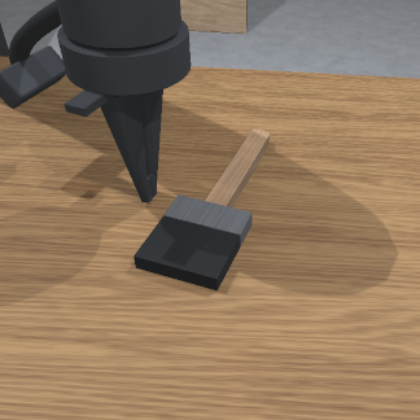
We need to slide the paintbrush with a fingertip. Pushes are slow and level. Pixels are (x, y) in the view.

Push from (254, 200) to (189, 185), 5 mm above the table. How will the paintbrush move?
It slides, and turns counterclockwise by about 30° (seen from above).
